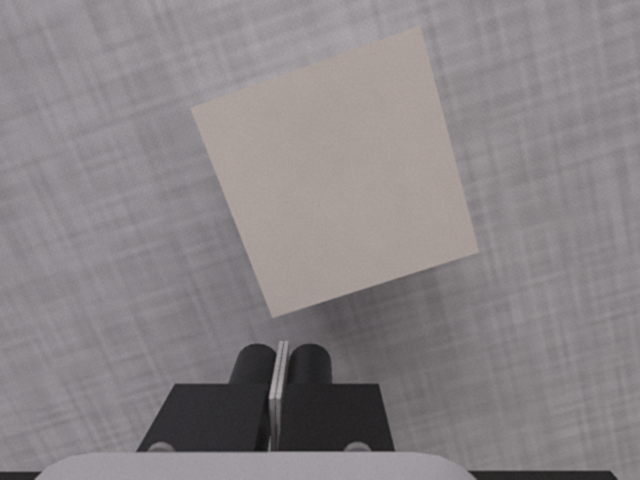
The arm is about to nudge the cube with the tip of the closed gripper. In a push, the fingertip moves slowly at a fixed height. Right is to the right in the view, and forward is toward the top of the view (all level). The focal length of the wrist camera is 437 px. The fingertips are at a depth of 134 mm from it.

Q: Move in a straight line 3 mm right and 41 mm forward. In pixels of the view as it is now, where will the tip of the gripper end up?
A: [292, 235]

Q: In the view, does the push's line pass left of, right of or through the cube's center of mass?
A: Left of it

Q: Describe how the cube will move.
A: It slides, and turns clockwise by about 15° (seen from above).

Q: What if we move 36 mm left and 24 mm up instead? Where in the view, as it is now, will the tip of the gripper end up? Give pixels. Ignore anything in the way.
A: [136, 414]
